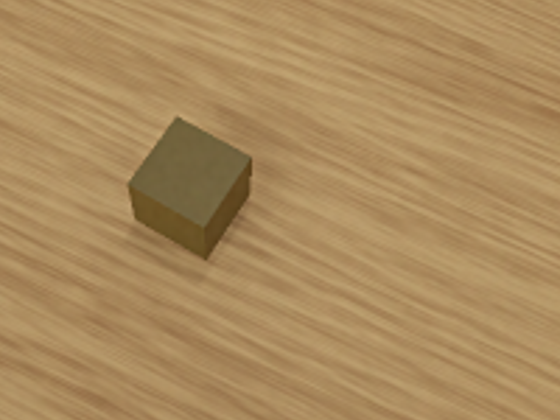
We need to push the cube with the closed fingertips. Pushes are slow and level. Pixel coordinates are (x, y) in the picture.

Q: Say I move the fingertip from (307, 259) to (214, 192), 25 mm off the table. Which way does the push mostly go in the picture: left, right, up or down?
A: left

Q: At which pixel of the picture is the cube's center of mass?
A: (191, 188)

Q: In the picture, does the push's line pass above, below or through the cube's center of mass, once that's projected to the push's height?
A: Through it

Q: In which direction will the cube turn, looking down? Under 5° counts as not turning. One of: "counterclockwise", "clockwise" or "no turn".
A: no turn
